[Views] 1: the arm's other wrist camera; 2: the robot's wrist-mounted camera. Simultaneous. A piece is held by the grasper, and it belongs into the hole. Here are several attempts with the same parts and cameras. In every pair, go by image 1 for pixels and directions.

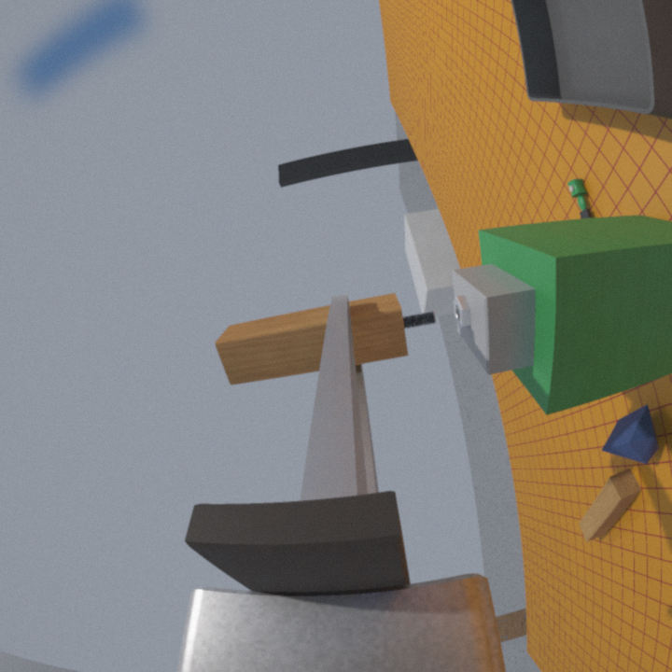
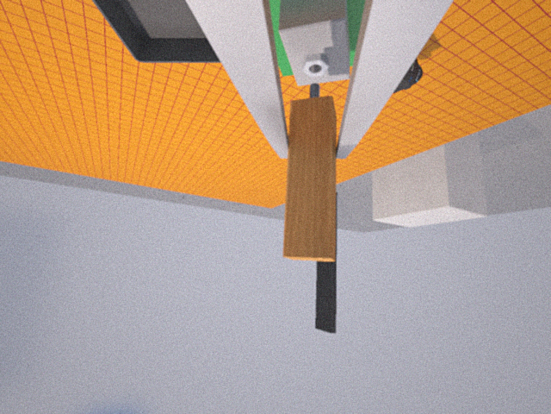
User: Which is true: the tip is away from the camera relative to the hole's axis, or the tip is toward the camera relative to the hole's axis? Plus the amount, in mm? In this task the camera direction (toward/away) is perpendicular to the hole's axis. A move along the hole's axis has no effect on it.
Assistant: 0.0 mm

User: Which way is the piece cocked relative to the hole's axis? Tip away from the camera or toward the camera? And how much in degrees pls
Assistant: 0 deg

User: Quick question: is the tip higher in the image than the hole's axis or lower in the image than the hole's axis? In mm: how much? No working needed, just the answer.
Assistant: 0.0 mm
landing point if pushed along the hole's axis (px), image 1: (457, 313)
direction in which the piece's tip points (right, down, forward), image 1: [0.98, -0.18, -0.12]

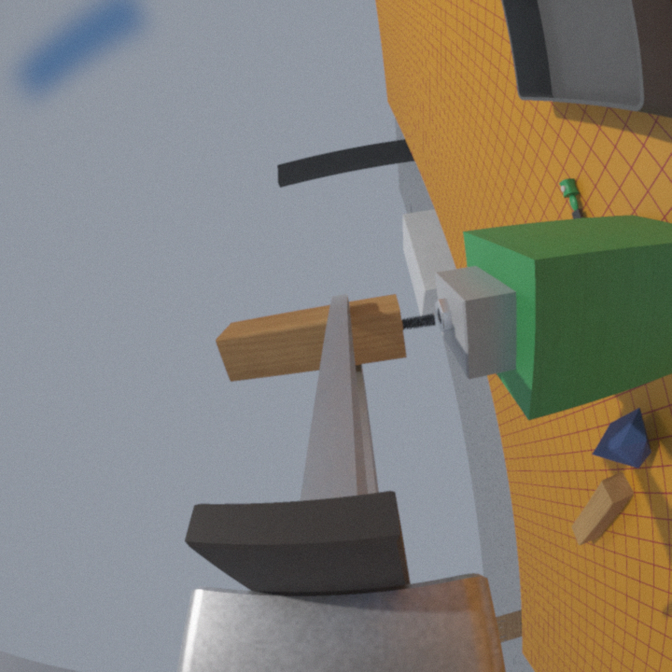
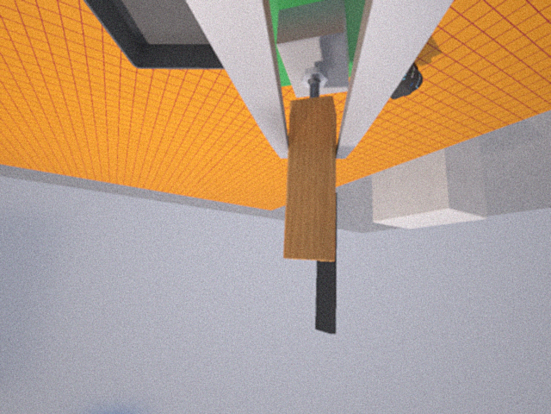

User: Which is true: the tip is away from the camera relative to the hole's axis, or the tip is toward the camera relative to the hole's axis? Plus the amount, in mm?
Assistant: toward, 0.7 mm

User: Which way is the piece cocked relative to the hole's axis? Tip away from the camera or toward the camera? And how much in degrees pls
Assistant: toward, 2 deg

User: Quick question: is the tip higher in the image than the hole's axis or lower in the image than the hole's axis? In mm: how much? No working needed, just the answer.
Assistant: lower, 1.1 mm
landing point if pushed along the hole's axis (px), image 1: (439, 318)
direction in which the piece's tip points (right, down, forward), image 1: [0.98, -0.15, -0.16]

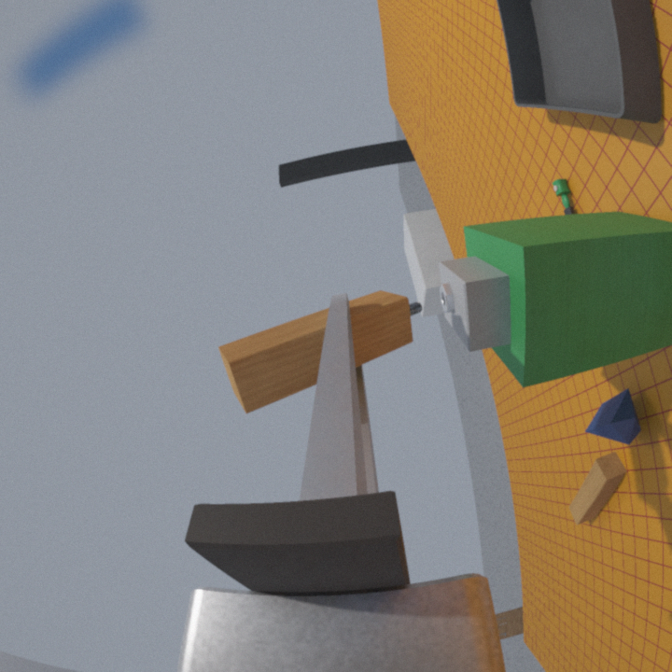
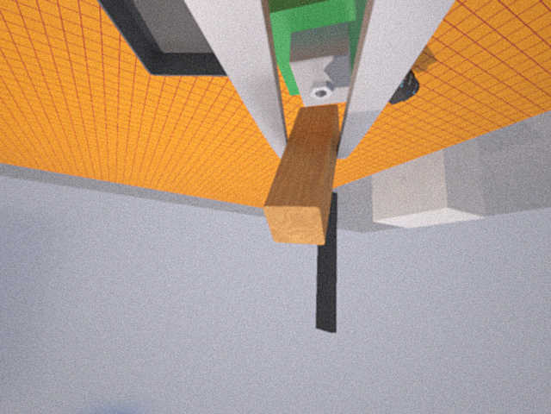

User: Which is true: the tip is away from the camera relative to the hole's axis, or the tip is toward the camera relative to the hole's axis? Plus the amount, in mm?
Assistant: toward, 0.4 mm

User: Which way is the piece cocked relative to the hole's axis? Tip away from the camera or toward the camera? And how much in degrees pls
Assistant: away, 31 deg

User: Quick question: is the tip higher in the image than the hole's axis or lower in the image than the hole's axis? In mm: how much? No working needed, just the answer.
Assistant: lower, 1.7 mm
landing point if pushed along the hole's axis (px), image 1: (443, 302)
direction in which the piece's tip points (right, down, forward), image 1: [0.86, -0.33, 0.40]

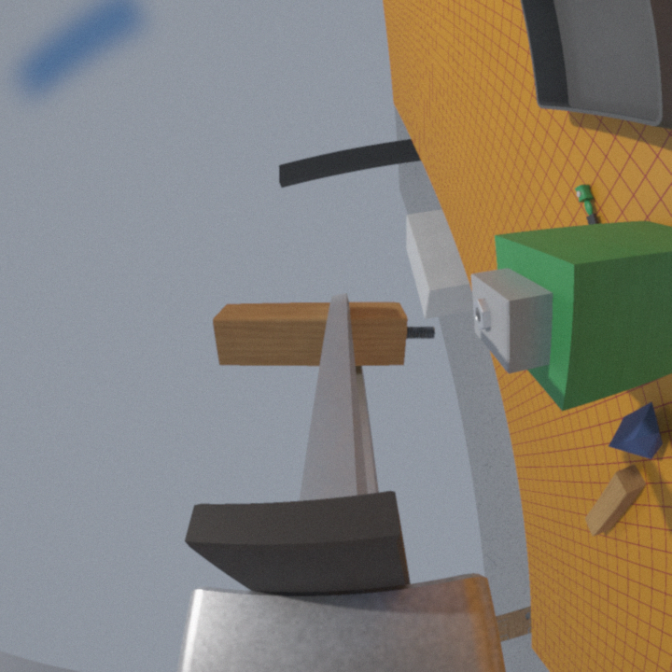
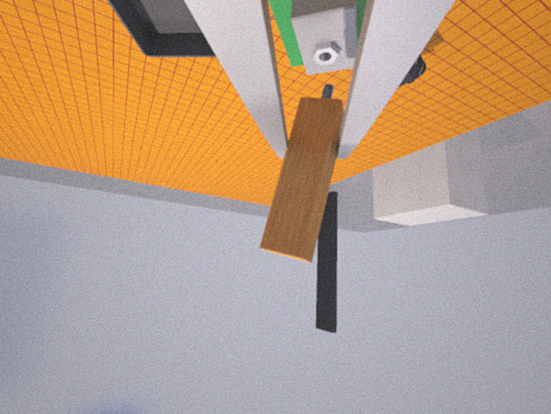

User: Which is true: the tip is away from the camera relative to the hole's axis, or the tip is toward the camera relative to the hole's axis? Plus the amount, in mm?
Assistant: toward, 2.1 mm

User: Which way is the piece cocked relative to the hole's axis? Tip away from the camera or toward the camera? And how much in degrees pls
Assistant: away, 6 deg

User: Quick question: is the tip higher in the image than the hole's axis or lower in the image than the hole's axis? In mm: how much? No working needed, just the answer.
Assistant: lower, 4.2 mm
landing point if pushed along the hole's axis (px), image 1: (480, 323)
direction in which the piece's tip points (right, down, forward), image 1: [1.00, 0.00, -0.01]

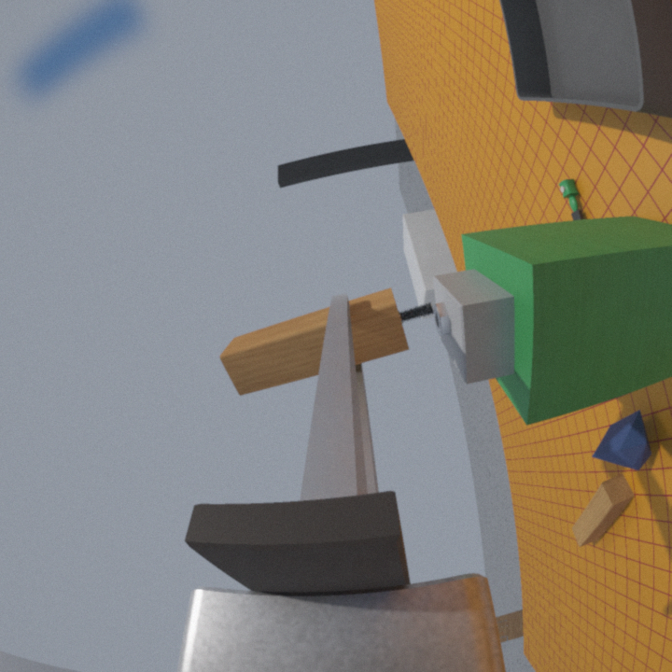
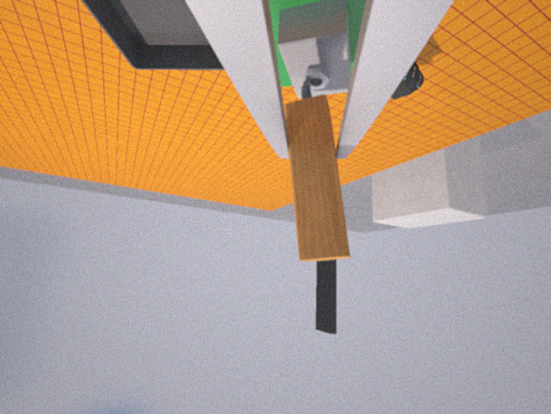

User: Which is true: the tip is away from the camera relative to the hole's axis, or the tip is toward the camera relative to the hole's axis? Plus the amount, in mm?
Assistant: toward, 1.5 mm

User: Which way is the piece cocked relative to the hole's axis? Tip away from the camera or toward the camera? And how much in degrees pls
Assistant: toward, 4 deg

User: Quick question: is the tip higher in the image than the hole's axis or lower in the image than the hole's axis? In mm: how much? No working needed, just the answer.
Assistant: higher, 5.7 mm
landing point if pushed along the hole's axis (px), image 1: (435, 307)
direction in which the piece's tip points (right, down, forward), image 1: [0.94, -0.28, -0.20]

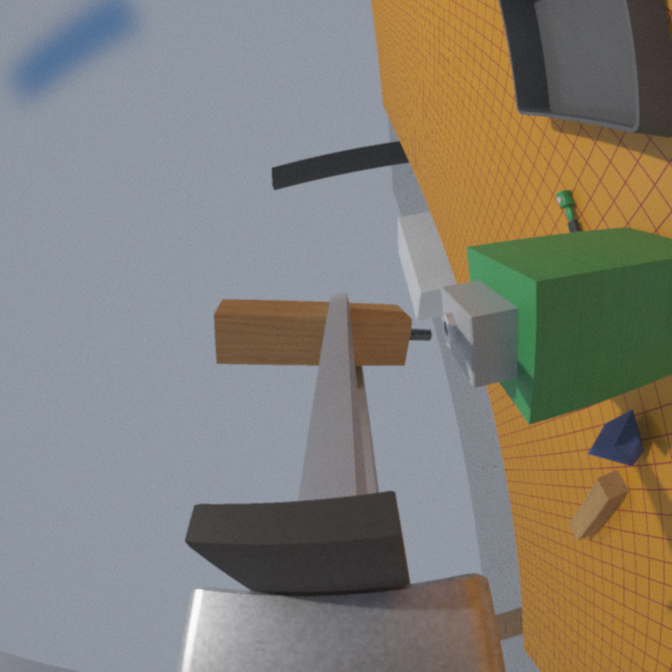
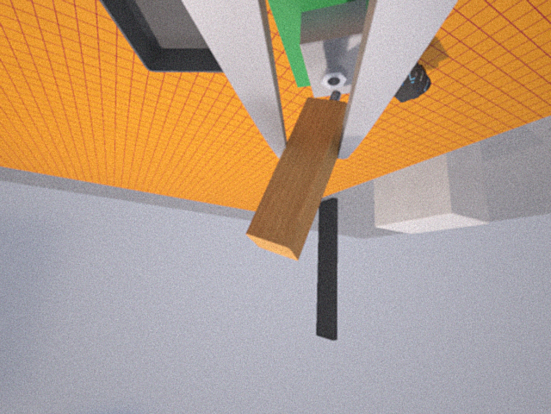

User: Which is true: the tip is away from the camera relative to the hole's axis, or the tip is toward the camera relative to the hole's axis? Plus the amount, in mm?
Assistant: away, 1.1 mm

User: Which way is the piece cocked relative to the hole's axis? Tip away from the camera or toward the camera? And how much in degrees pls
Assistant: away, 16 deg

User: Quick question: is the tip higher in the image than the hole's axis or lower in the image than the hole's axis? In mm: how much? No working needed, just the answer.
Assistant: lower, 1.4 mm
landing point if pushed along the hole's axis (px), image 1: (445, 331)
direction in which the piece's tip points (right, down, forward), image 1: [0.99, 0.02, 0.17]
